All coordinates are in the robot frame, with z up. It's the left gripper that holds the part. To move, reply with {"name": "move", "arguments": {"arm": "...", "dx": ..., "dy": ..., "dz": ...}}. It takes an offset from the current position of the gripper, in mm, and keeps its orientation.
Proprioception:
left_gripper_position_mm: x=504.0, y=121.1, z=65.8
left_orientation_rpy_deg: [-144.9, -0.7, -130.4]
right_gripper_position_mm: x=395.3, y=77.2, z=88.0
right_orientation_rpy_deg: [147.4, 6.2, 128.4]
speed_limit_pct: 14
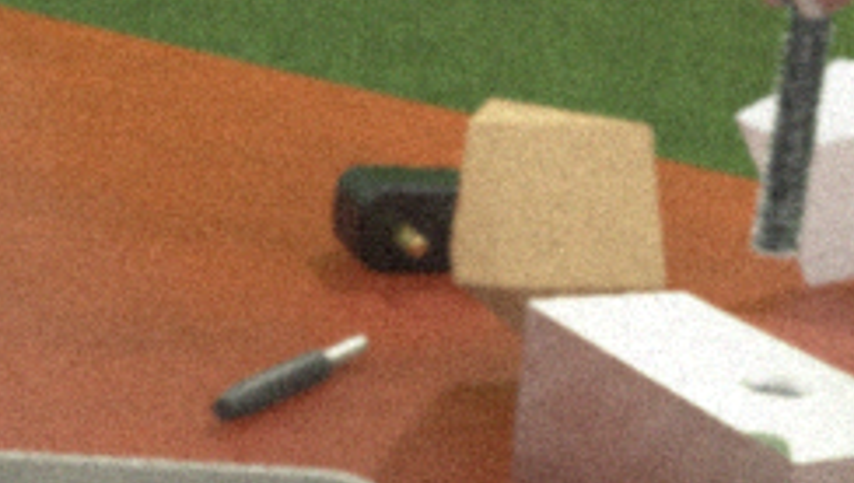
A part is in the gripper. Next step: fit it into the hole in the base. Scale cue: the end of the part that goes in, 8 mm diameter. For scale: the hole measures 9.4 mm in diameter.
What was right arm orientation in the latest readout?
[147.4, 6.2, 128.4]

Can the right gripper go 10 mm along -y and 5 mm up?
{"name": "move", "arguments": {"arm": "right", "dx": 0.0, "dy": -10.0, "dz": 5.0}}
